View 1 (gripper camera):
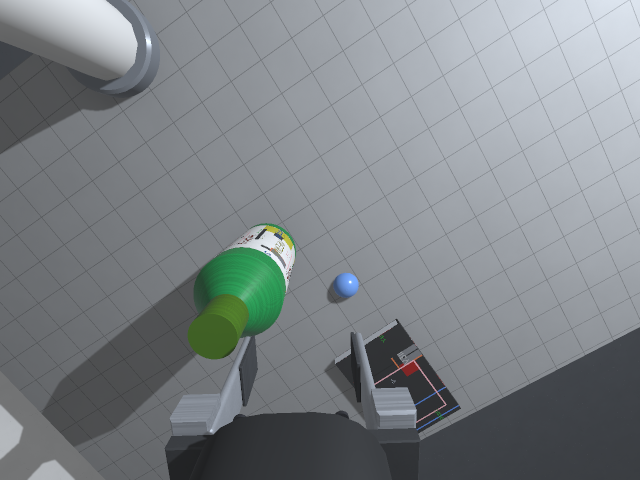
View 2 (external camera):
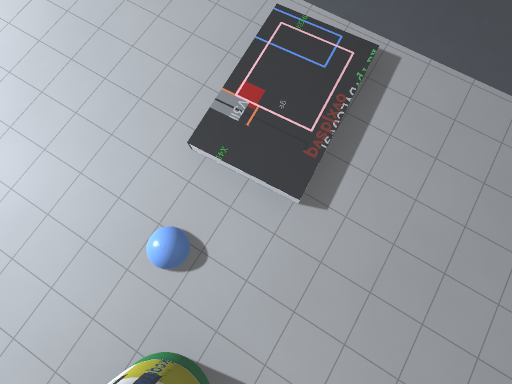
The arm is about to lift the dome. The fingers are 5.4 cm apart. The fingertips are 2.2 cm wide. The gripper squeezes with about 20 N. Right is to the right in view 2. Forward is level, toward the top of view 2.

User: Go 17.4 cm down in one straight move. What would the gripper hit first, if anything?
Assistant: The bottle
